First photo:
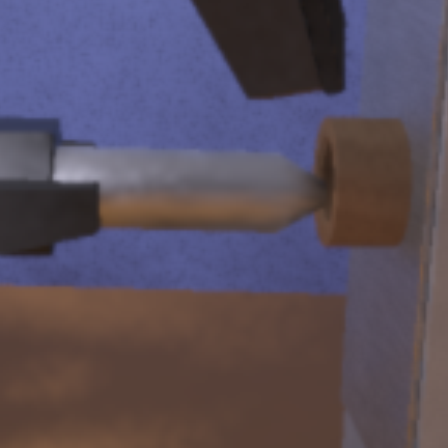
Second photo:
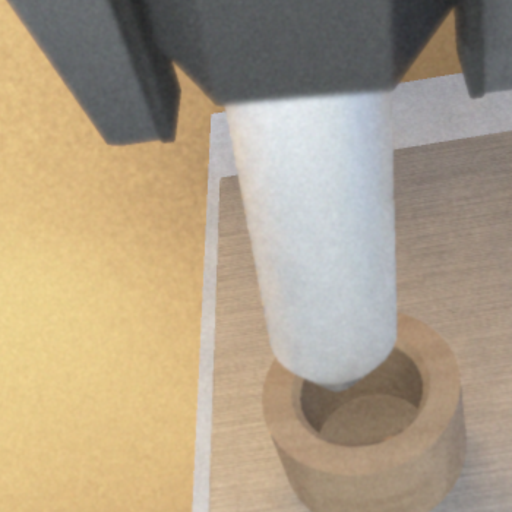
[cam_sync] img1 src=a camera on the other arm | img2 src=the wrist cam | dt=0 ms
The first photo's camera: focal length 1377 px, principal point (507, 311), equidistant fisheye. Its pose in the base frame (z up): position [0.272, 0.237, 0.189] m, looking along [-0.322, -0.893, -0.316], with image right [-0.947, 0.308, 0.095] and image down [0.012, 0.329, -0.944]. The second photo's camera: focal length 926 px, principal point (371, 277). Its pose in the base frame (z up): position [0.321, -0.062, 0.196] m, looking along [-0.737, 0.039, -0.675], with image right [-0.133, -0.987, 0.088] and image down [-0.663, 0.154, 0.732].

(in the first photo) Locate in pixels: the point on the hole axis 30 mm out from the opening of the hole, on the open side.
(189, 180)
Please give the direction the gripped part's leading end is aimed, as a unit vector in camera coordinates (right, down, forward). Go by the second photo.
[0.04, 0.67, 0.74]
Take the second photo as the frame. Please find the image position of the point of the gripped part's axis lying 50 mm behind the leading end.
(307, 91)
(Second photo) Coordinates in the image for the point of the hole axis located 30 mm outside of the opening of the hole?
(324, 241)
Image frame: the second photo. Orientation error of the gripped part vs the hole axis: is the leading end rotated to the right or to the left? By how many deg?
Left, 5°
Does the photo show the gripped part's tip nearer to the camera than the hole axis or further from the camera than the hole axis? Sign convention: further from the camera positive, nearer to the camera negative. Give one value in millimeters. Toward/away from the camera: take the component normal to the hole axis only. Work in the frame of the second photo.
2.5
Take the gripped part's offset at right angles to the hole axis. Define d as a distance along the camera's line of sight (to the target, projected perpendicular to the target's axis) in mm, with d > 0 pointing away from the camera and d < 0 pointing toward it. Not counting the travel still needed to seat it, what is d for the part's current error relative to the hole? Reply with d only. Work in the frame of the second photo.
2.5
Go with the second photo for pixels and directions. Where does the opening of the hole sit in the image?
(360, 386)
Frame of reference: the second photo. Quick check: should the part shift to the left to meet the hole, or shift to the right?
It should shift to the right.
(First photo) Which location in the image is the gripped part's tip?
(324, 194)
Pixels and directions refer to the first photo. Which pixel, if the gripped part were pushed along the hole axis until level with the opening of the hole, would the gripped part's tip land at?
(326, 194)
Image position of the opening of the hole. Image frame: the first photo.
(324, 181)
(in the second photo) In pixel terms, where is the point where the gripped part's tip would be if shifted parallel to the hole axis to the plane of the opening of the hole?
(338, 377)
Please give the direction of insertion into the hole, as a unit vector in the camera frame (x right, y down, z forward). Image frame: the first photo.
[0.95, -0.01, 0.32]
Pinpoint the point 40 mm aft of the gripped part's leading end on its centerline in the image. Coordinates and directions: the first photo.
(141, 188)
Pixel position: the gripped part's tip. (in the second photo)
(338, 375)
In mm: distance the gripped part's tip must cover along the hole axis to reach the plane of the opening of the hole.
0.4 mm
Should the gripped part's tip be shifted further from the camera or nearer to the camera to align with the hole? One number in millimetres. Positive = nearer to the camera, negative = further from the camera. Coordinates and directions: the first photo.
-2.4
